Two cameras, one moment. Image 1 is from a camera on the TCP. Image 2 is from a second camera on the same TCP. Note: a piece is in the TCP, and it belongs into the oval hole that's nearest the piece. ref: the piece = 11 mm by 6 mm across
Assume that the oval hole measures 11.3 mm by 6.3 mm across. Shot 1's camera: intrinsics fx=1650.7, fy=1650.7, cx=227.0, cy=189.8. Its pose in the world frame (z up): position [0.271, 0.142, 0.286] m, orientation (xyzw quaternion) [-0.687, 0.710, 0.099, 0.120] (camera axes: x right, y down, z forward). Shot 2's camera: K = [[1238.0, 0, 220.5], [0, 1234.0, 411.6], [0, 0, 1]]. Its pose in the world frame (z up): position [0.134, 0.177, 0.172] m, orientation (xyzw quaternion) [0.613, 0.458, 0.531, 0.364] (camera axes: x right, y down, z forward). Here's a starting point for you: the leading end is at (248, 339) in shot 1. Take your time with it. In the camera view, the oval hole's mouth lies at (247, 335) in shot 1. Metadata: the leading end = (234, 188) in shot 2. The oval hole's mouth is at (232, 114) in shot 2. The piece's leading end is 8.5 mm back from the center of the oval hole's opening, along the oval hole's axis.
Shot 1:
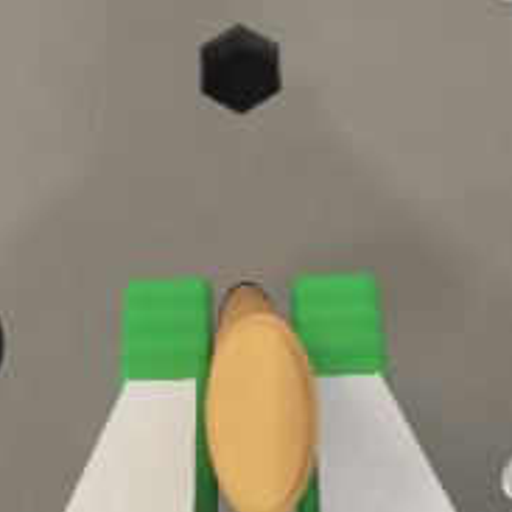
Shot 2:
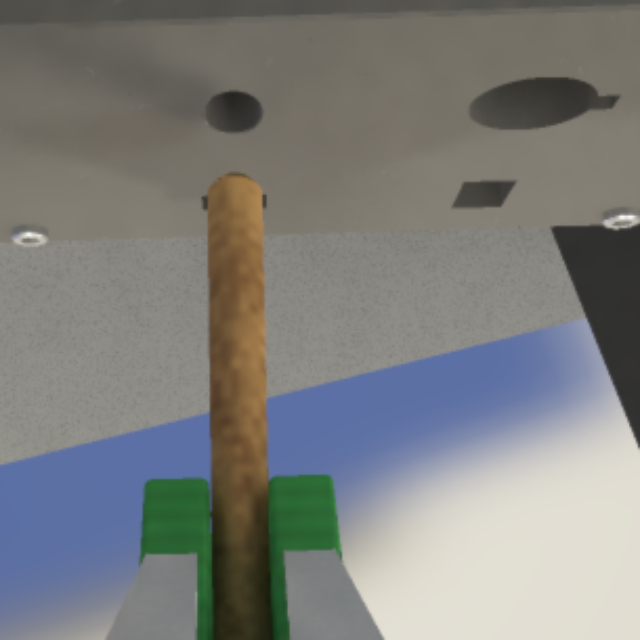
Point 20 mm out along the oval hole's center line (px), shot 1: (247, 347)
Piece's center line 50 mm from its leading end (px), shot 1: (254, 376)
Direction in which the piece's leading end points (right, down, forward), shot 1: [0.00, 0.04, 1.00]
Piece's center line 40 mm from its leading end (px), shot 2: (240, 558)
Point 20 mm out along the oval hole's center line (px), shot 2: (237, 290)
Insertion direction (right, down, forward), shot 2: [-0.03, -0.98, 0.18]
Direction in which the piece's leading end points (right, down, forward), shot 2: [-0.01, -0.99, 0.17]
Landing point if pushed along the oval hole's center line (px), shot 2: (232, 114)
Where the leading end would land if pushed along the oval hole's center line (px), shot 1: (248, 335)
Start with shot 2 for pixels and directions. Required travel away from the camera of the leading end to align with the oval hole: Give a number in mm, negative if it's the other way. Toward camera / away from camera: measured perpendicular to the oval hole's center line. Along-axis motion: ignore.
-0.1
